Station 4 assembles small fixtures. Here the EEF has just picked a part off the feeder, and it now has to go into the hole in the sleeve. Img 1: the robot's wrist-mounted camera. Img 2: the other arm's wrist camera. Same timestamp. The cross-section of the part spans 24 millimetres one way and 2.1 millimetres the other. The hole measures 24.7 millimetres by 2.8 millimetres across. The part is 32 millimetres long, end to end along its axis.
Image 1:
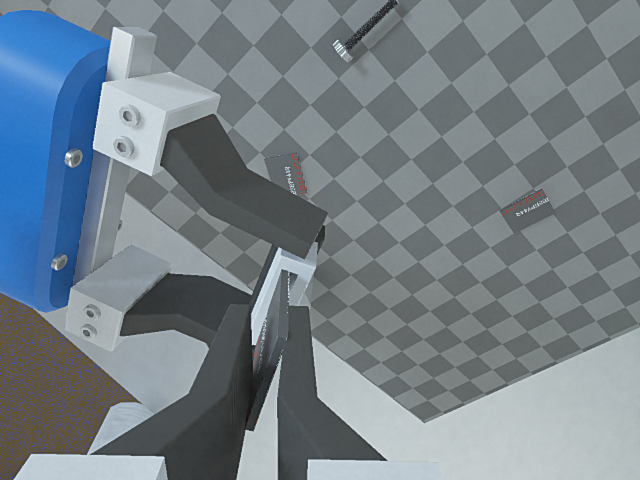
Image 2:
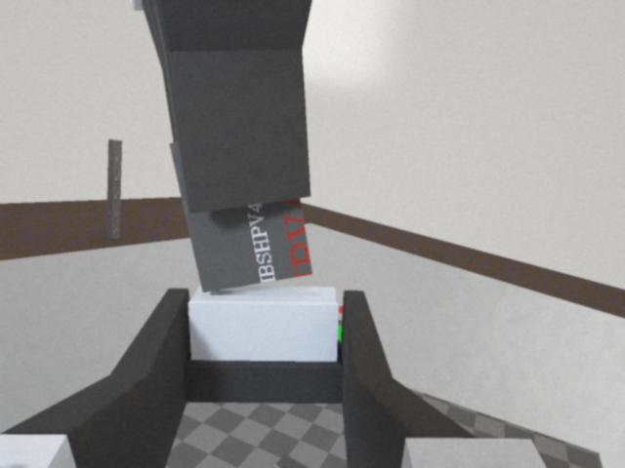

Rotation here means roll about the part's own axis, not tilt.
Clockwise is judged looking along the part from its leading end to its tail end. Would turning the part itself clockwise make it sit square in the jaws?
Yes
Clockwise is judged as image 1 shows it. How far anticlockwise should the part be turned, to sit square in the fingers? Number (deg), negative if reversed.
17
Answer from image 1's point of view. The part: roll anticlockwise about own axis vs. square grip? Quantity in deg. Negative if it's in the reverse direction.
-17
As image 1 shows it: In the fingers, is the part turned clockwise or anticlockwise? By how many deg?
Clockwise, 17°
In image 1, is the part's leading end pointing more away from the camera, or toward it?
Away
